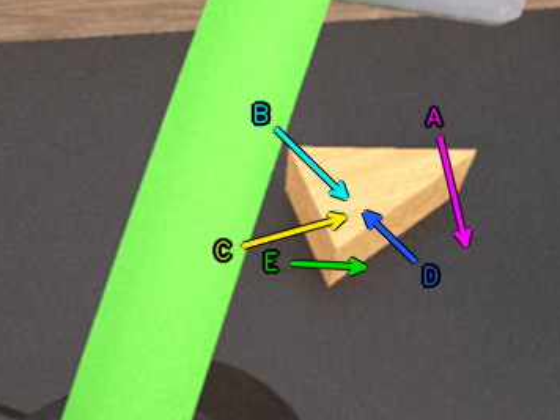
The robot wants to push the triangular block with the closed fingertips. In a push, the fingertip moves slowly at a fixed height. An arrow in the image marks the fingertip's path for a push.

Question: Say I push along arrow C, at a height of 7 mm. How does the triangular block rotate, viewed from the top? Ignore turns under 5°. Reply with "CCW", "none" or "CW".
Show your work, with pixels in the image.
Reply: The push goes from [244, 245] to [343, 217].
In the image, it goes mostly right.
The center of mass is at [363, 200]. Projected to the push's height, it's at [360, 213].
The push's line passes through the center of mass.
Pushing right, through the center of mass, slides it with almost no turn.
Answer: none
